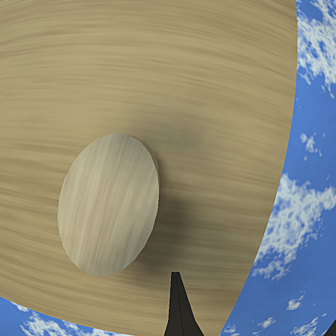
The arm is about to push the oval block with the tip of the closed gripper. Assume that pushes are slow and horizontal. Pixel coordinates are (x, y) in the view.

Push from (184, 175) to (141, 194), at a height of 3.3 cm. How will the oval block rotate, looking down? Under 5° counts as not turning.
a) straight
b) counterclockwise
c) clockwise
a
